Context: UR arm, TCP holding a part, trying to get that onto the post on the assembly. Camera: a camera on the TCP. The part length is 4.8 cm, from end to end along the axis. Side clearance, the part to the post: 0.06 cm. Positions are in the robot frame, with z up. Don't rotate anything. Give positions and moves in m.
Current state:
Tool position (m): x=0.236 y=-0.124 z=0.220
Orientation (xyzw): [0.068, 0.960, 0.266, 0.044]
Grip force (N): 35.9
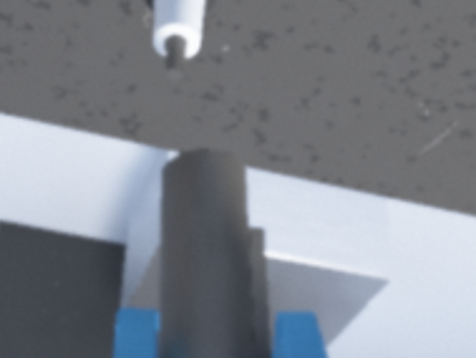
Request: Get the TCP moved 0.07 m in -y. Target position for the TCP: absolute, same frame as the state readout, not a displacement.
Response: x=0.236 y=-0.194 z=0.220
